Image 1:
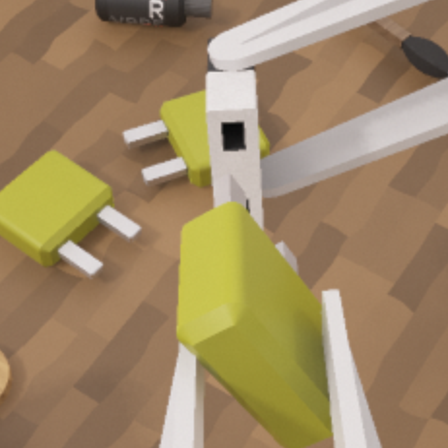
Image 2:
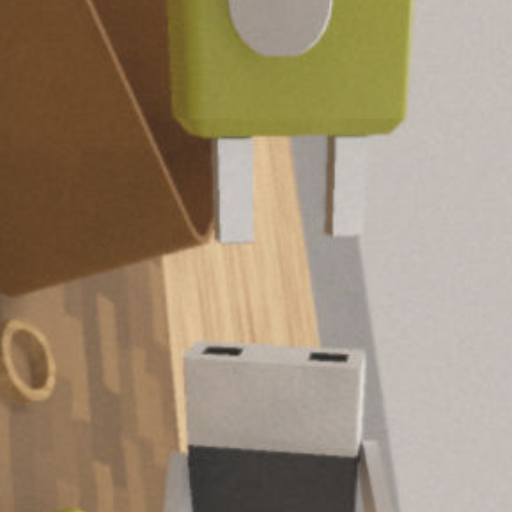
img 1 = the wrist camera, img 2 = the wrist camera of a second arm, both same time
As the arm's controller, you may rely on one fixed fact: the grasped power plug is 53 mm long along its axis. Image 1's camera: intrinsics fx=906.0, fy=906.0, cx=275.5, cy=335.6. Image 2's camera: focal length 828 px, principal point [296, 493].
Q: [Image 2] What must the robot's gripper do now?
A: Turn the grasped power plug 29.8° clockwise, as seen from its tail end. Shift the grasped power plug 0.0027 m to the left and 0.0050 m further from the camera. Then guide it straight in.

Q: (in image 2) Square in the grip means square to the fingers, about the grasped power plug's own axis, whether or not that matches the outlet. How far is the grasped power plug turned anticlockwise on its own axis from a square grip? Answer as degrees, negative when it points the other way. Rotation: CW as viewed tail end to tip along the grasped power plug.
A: 29.8

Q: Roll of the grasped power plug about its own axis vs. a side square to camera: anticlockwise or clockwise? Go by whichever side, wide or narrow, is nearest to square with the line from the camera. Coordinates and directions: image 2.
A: anticlockwise

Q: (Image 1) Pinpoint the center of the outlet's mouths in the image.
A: [236, 175]

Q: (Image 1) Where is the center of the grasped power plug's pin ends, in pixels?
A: [257, 220]

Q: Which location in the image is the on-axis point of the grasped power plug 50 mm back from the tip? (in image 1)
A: [265, 379]

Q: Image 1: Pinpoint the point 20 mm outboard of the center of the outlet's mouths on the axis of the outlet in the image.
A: [237, 223]

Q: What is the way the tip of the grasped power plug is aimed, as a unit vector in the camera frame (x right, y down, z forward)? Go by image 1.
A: [-0.05, -0.68, 0.73]

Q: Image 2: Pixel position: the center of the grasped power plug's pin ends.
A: [290, 239]

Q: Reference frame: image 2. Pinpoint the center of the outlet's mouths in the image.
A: [275, 354]

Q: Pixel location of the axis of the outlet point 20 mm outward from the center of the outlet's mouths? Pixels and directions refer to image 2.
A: [275, 254]

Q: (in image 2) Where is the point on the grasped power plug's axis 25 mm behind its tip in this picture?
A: [291, 91]

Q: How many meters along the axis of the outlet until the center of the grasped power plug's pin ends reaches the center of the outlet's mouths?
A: 0.0239 m

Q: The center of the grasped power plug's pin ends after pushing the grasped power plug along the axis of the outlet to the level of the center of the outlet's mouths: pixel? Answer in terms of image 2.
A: [288, 361]

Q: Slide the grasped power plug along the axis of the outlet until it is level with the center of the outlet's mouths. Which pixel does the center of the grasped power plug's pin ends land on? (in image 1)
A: [253, 162]
